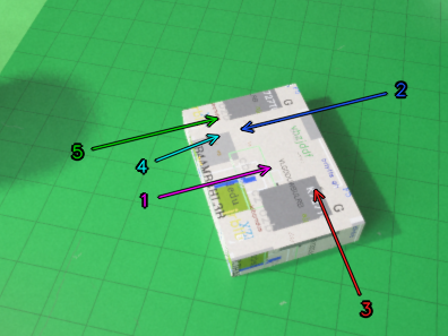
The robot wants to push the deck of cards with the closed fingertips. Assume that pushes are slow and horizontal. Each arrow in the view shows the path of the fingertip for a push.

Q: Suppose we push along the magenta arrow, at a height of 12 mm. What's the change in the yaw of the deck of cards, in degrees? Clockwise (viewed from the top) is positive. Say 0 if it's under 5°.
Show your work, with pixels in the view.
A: The push goes from (159, 197) to (269, 168).
In the view, it goes mostly right.
The center of mass is at (266, 172).
The push's line passes through the center of mass.
Pushing right, through the center of mass, slides it with almost no turn.
Answer: 0
